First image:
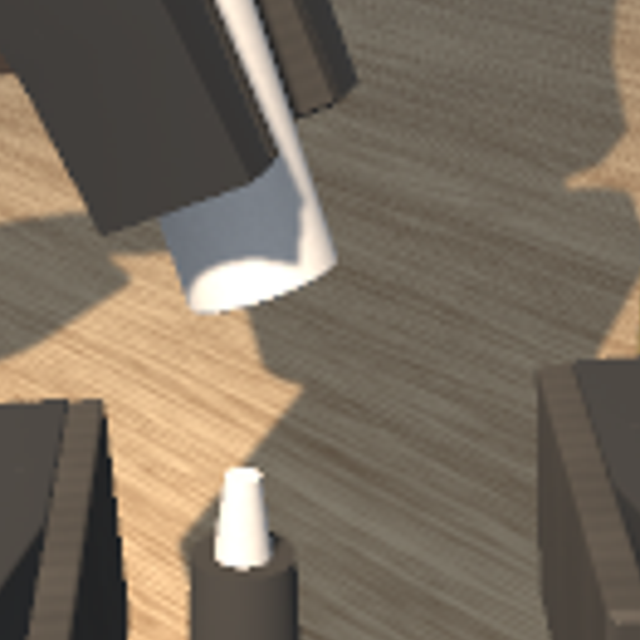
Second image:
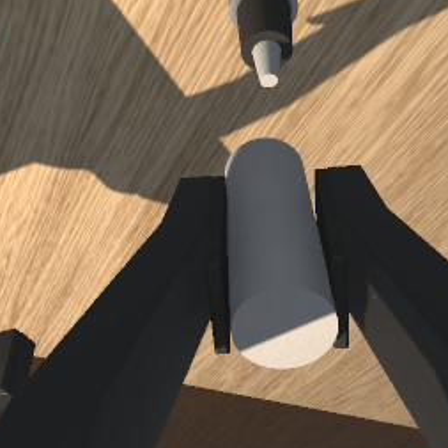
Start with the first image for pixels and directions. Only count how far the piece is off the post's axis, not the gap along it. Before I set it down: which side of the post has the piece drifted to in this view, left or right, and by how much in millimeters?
Right, 2.3 millimeters
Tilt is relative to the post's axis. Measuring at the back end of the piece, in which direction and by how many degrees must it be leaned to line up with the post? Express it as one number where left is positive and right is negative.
-18°
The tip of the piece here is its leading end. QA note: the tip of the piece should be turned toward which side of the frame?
Left
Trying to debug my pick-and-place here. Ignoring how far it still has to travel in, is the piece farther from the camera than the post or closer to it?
Closer
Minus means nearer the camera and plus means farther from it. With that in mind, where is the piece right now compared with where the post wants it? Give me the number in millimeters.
-3.3 mm
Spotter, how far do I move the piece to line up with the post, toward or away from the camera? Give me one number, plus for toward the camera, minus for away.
-3.3 mm
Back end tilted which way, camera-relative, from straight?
Away from the camera.
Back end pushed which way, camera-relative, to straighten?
Toward the camera.
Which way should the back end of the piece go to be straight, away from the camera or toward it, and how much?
Toward the camera, 9 degrees.
